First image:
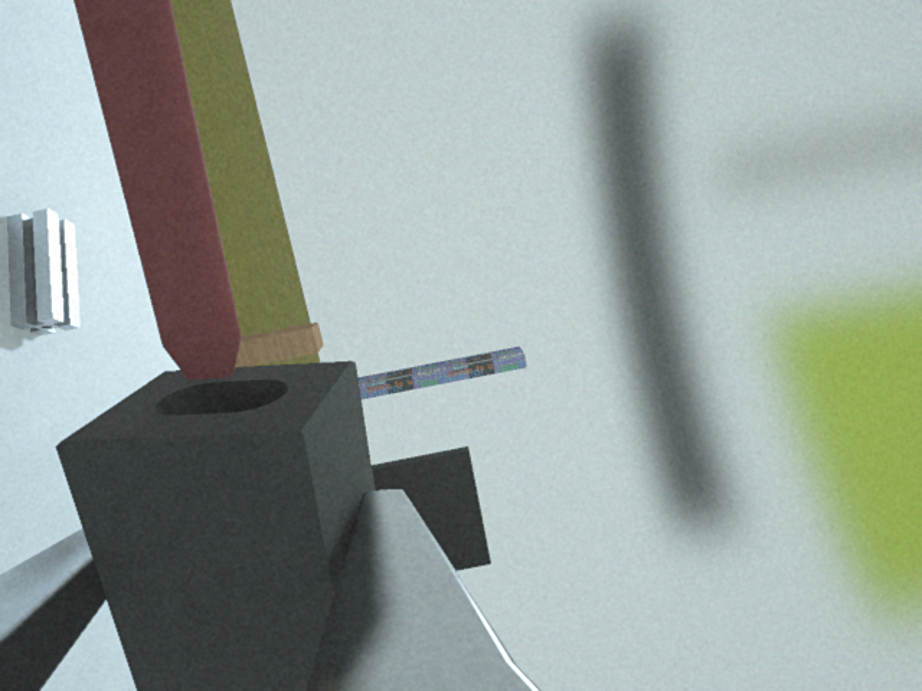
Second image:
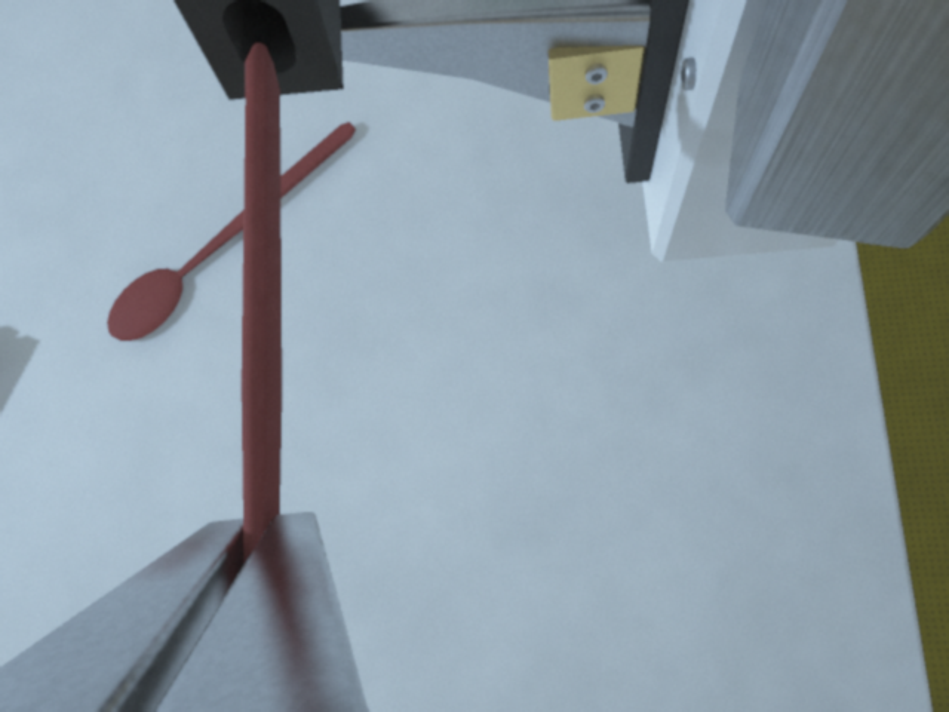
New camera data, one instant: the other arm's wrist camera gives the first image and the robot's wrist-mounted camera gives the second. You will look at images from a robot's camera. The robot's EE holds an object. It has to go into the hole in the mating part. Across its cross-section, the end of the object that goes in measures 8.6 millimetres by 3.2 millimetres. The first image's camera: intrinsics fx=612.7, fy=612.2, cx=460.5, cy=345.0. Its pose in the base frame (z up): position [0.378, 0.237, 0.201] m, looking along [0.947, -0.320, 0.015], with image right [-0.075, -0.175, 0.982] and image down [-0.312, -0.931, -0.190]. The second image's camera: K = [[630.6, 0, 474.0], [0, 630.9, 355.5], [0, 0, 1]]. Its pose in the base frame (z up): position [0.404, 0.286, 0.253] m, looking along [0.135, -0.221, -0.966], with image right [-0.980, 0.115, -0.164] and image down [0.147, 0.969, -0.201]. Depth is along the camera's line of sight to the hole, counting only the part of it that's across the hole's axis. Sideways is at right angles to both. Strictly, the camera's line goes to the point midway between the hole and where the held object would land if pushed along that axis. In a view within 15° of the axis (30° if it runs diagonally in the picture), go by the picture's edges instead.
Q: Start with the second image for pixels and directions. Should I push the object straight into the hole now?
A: Yes. It's lined up and straight, so push it straight in.

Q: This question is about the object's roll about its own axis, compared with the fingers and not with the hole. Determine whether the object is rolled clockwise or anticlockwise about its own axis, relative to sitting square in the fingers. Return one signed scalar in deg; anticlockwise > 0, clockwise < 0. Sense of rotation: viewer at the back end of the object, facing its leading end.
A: 0.0
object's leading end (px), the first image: (210, 375)
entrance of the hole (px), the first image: (222, 396)
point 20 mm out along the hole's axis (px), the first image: (180, 213)
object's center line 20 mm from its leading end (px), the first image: (166, 188)
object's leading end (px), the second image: (263, 56)
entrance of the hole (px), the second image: (261, 39)
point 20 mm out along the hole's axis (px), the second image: (261, 150)
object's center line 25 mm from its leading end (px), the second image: (263, 199)
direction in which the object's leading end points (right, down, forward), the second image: [-0.10, -0.95, 0.31]
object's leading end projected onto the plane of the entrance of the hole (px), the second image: (263, 43)
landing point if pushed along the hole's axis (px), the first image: (215, 396)

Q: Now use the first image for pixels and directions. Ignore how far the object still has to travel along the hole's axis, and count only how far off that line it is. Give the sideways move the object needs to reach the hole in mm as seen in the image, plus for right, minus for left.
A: +0.7 mm
